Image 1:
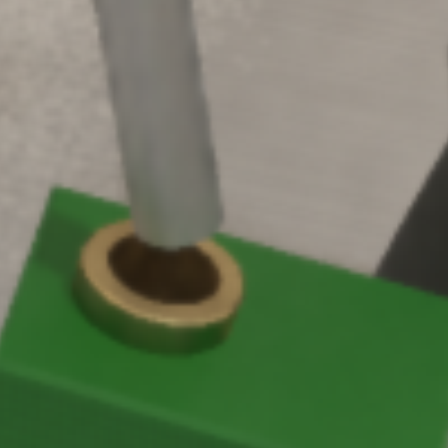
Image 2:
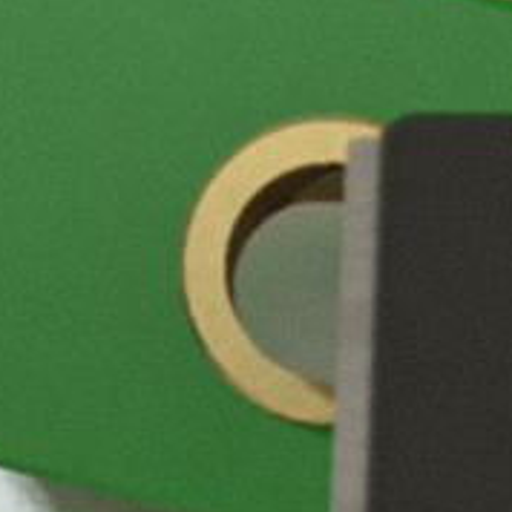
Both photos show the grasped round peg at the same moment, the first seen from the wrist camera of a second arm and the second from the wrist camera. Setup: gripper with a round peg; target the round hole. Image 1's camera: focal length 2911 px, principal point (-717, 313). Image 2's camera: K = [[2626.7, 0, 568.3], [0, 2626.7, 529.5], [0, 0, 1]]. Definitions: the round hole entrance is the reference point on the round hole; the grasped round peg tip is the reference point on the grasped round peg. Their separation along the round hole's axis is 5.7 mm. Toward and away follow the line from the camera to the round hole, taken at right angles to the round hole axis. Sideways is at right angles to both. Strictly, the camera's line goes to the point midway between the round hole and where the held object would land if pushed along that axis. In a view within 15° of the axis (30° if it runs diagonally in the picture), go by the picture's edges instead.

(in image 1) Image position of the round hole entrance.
(164, 268)

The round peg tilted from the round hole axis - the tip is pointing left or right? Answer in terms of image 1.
right

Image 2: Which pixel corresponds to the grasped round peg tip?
(319, 289)

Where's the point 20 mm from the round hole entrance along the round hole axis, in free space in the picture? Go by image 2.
(282, 281)

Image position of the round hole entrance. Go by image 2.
(331, 270)

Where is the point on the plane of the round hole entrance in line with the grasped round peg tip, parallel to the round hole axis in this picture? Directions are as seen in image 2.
(331, 286)

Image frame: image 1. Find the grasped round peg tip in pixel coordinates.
(178, 219)

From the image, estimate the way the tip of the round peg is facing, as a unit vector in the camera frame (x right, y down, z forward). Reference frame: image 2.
[-0.35, -0.13, 0.93]

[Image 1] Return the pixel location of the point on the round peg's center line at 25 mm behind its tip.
(144, 14)

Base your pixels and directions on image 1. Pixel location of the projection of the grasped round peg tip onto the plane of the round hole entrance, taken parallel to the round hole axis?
(163, 263)

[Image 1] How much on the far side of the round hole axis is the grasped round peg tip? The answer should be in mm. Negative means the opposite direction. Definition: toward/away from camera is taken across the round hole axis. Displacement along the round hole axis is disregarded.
0.8

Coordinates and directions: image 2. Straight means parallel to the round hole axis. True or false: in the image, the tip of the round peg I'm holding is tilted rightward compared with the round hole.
False

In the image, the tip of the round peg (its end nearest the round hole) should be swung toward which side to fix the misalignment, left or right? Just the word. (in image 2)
right
